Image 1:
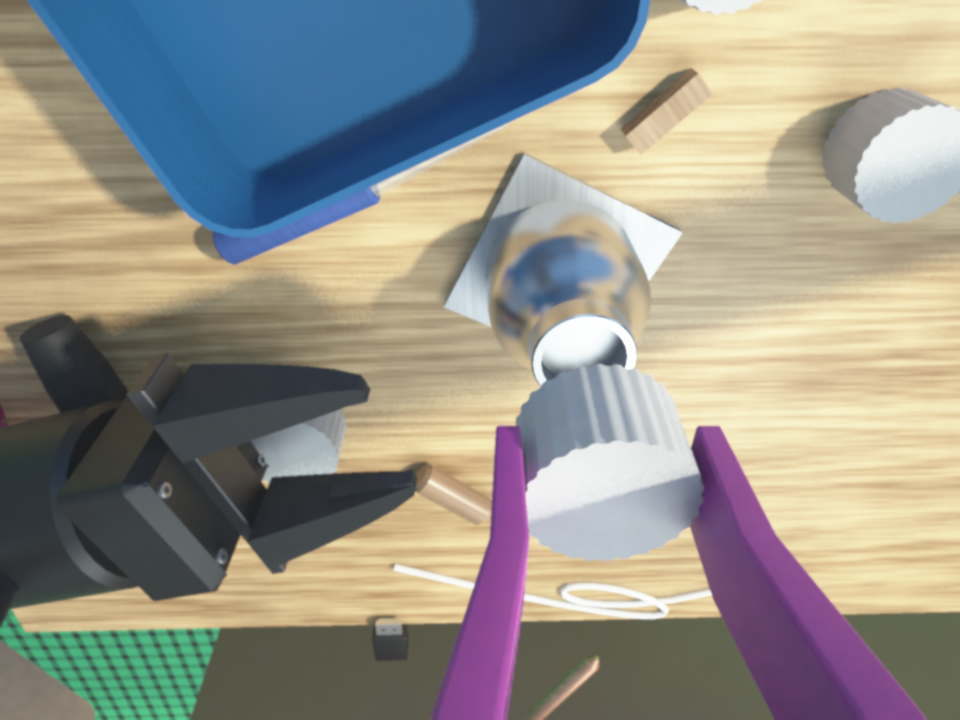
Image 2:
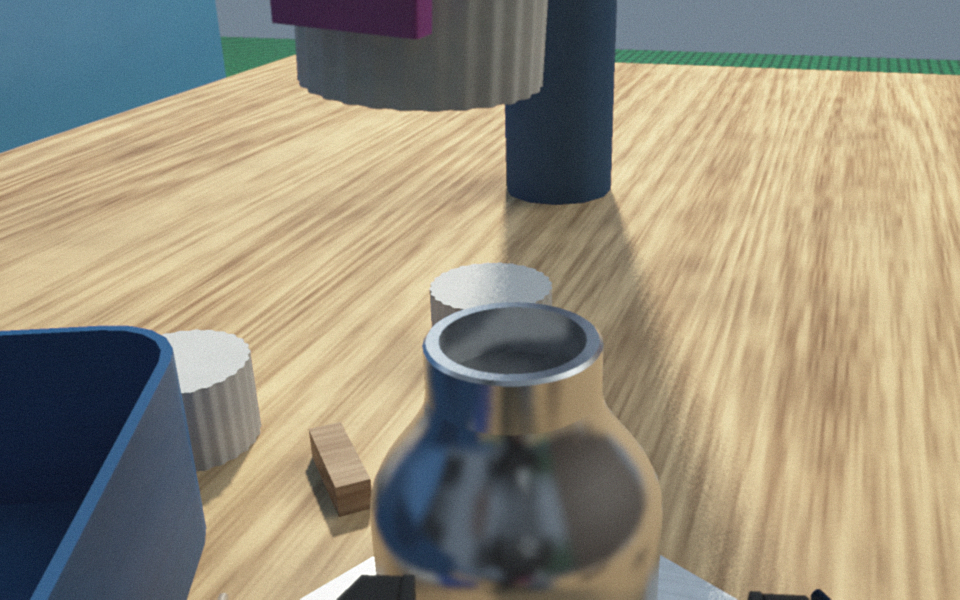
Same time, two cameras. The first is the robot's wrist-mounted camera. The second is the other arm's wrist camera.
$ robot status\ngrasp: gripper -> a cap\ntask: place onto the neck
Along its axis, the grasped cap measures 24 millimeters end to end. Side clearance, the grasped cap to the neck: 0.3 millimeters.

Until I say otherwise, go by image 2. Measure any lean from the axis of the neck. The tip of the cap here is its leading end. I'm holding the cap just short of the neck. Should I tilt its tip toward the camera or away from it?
Toward the camera.
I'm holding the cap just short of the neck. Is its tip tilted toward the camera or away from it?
Away from the camera.
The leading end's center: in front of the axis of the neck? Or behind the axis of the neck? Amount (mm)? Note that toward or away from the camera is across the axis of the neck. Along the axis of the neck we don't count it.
0.6 mm in front
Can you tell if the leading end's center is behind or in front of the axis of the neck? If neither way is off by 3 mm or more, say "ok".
ok
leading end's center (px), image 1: [595, 427]
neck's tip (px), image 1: [584, 361]
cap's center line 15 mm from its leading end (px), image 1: [604, 474]
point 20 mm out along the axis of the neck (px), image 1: [595, 400]
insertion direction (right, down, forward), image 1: [-0.03, -0.56, 0.83]
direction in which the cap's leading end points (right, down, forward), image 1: [-0.01, -0.62, 0.79]
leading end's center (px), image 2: [420, 79]
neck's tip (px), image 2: [512, 338]
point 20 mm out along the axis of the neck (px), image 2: [510, 233]
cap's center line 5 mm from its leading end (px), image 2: [421, 47]
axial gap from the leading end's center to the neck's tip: 46.7 mm
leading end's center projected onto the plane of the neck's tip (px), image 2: [435, 342]
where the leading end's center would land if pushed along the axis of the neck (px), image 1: [568, 326]
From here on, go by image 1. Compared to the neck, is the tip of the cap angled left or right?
Right.
